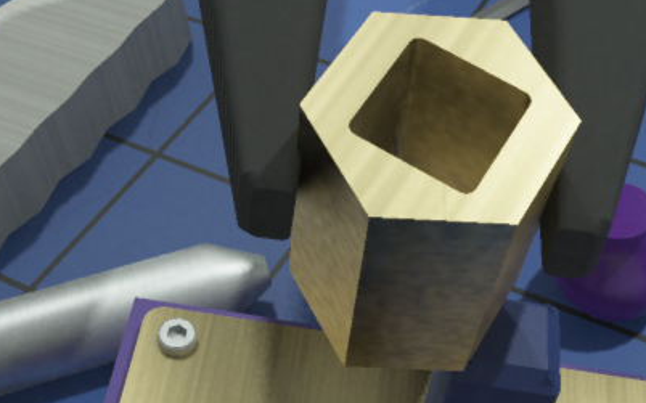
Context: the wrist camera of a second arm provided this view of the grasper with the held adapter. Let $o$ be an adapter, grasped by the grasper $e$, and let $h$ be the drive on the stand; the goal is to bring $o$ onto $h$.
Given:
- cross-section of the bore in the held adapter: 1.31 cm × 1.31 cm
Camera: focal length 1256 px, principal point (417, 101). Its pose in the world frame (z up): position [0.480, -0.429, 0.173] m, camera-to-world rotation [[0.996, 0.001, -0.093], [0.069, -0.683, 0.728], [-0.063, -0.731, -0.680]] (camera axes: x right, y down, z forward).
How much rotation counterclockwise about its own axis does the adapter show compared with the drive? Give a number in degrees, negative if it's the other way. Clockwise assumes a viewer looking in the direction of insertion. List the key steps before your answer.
Across its leading end, its midline runs from (319, 228) to (490, 325)
Matched to the drive, that would run from (305, 262) to (501, 290)
So it's rolled about 24° clockwise
=> -24
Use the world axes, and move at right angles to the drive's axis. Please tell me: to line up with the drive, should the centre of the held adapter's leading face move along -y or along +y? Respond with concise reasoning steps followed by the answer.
Move right ≈ 13.6 mm, along [0.96, -0.19, -0.22]
Move to the far side ≈ 0.4 mm, along [0.18, 0.98, -0.04]
y: 13.6 × -0.19 + 0.4 × 0.98 = -2.2 mm
=> -y
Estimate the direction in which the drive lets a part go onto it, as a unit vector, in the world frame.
[-0.22, 0.00, -0.97]
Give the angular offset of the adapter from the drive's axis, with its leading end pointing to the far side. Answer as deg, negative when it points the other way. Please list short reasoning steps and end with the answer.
If it were straight, the adapter would be seen about 39° from end-on
It's seen about 27° from end-on
Its rear end leans 39 - 27 = 12° to the near side, so its leading end points to the far side
=> 12
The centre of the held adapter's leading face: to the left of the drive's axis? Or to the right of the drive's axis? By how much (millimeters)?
13.6 mm left
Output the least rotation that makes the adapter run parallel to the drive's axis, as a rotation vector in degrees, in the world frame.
[-12, 2, 3]
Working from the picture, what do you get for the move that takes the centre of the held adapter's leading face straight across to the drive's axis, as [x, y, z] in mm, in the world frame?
[13.0, -2.1, -3.0]
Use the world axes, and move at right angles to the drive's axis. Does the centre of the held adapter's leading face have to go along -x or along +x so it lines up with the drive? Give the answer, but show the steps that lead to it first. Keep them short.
Move right ≈ 13.6 mm, along [0.96, -0.19, -0.22]
Move to the far side ≈ 0.4 mm, along [0.18, 0.98, -0.04]
x: 13.6 × 0.96 + 0.4 × 0.18 = 13.1 mm
=> +x
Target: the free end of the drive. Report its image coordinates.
(510, 332)
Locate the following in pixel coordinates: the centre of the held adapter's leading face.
(403, 276)
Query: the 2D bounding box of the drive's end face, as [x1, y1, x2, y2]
[464, 289, 555, 377]
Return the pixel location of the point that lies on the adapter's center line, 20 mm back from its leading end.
(424, 187)
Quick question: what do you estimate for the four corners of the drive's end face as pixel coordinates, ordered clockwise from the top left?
(467, 289), (554, 303), (555, 377), (464, 363)
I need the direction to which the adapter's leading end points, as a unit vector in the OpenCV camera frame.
[-0.11, 0.56, 0.82]
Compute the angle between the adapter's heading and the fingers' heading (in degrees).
102
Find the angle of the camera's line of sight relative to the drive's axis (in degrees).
38
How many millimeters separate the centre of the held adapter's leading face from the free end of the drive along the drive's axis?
4.5 mm
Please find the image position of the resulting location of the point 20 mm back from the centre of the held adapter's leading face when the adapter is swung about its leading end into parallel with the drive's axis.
(433, 156)
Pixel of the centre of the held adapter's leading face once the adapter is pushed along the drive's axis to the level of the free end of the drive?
(397, 300)
